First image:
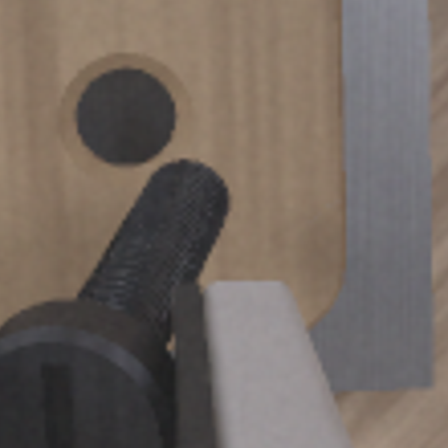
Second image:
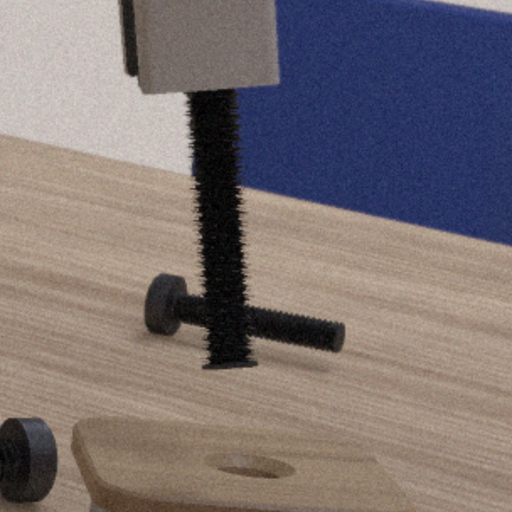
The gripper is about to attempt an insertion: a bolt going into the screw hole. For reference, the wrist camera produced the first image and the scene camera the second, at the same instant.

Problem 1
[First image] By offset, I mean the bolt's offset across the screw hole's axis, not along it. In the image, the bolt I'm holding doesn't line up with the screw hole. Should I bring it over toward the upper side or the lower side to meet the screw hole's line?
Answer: upper
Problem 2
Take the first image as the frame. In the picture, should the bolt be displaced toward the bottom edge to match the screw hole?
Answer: No
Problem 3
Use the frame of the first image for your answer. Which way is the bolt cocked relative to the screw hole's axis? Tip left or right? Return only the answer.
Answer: right
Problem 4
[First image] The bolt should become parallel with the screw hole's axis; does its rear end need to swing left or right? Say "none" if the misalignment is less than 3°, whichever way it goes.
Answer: right
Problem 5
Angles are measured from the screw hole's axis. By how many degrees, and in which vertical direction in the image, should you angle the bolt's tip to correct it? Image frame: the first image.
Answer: 10° down
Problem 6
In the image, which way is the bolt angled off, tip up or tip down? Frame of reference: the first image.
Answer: Tip up
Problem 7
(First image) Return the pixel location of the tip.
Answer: (187, 199)
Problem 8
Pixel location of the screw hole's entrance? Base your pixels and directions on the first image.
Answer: (126, 120)
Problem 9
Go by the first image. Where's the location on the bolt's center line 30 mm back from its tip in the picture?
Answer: (89, 382)
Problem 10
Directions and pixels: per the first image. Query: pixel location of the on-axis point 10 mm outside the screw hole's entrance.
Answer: (126, 139)
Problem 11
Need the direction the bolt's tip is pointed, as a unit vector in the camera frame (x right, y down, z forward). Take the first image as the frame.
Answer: [0.20, -0.31, 0.93]
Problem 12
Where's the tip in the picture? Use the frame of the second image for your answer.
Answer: (230, 368)
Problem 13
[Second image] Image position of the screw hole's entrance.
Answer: (249, 465)
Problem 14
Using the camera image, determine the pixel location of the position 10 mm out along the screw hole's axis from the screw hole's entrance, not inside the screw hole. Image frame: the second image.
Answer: (262, 371)
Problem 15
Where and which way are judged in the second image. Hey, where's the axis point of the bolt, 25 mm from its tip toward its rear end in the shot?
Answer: (213, 121)
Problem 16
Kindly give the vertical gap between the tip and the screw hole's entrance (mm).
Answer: 11 mm
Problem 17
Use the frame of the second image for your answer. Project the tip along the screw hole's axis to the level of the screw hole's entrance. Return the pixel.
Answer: (216, 471)
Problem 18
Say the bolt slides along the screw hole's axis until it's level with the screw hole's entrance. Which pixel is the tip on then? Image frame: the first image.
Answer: (182, 175)
